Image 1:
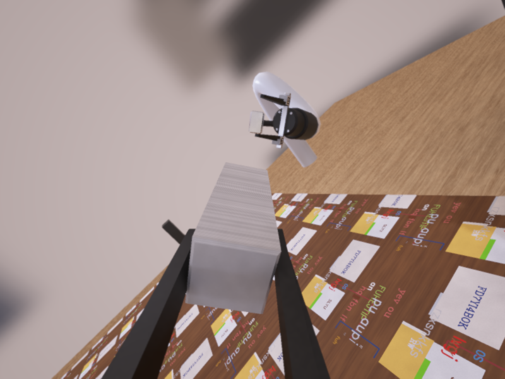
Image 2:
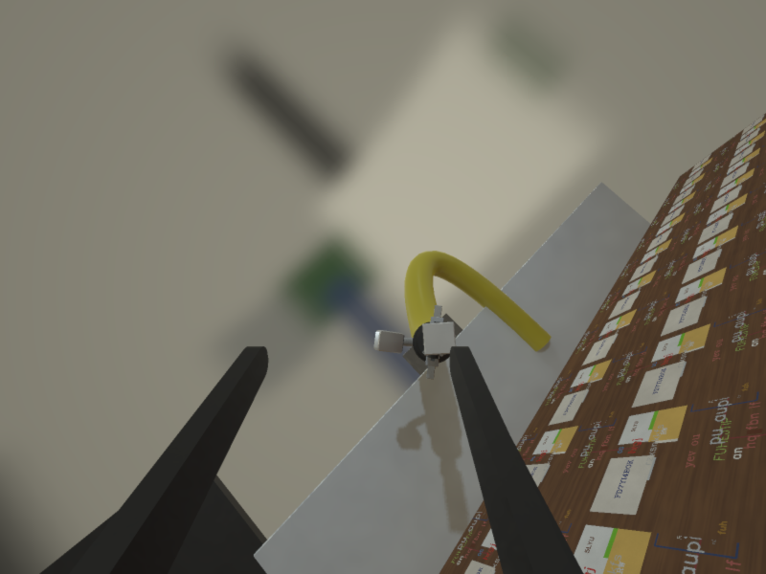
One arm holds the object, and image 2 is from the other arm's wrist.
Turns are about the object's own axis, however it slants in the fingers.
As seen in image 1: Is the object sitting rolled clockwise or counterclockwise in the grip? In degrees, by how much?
11° clockwise
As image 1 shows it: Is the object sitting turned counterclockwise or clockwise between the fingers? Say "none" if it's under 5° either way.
Clockwise
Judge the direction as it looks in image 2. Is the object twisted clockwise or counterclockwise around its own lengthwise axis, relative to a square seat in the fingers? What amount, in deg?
11° counterclockwise
